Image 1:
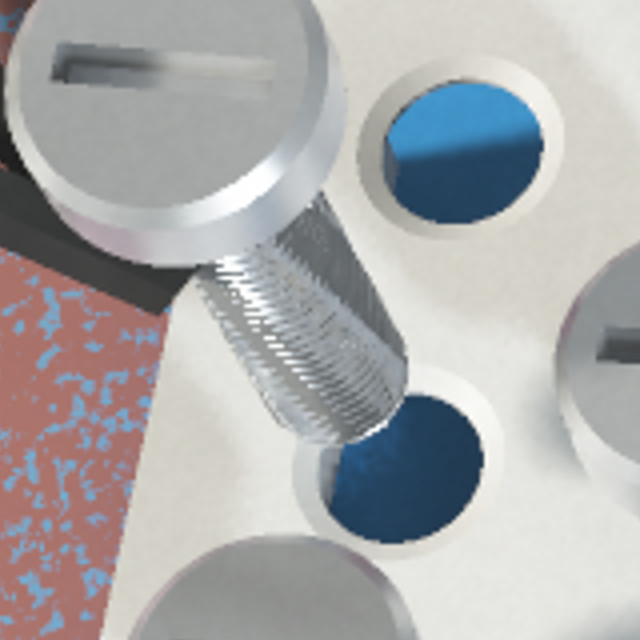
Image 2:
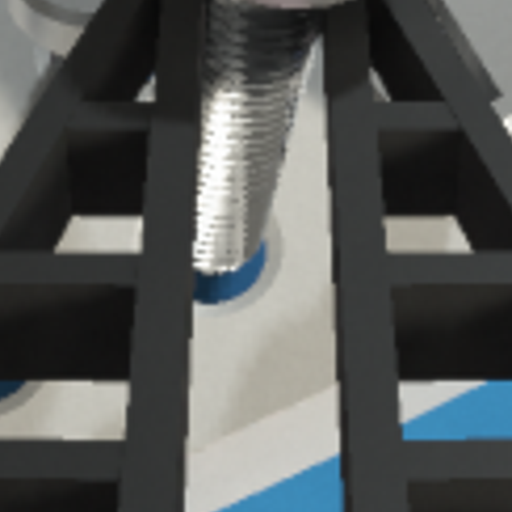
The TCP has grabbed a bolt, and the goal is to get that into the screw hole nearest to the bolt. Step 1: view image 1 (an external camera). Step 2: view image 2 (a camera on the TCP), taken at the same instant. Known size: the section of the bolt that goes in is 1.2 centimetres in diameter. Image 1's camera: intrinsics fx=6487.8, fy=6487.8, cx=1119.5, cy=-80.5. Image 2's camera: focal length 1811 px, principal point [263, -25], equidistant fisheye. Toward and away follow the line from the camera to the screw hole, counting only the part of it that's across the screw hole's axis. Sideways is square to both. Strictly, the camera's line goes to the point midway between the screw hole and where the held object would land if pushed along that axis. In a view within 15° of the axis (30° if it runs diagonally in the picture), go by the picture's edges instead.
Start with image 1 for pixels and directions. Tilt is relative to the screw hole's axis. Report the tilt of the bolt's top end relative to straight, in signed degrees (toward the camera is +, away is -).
+6.2°

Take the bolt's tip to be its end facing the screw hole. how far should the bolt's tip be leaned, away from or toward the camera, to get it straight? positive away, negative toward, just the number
-6.2°

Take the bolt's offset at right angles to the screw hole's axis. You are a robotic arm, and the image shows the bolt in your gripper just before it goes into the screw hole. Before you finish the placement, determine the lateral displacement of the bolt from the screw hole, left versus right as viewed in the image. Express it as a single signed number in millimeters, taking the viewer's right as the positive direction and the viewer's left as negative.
-1.6 mm

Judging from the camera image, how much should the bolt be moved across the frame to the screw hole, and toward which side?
1.6 mm toward the right

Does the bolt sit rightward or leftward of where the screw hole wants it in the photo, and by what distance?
Leftward, 1.6 mm

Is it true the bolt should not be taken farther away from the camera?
Yes

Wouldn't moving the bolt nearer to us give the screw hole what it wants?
Yes

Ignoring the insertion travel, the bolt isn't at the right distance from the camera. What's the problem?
It's too far from the camera.
